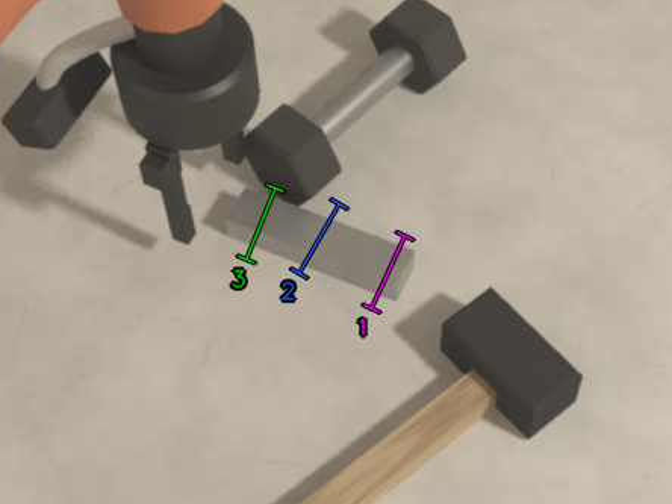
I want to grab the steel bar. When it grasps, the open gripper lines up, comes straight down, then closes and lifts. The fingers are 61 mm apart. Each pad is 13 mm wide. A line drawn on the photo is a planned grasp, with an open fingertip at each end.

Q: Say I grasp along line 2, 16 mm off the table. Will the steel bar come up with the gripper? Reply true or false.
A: true
